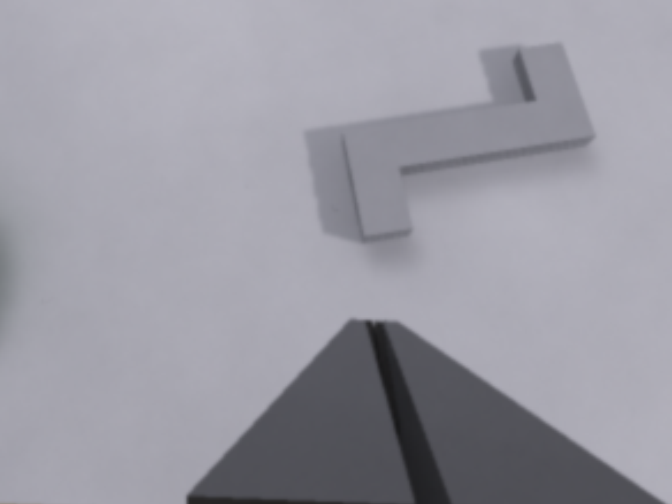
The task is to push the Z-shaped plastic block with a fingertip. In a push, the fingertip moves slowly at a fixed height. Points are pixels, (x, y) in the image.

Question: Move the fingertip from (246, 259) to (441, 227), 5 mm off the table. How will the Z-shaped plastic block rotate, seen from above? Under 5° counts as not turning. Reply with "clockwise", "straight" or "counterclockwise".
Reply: counterclockwise

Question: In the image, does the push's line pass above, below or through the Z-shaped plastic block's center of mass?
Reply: Below it

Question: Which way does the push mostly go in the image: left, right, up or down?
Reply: right
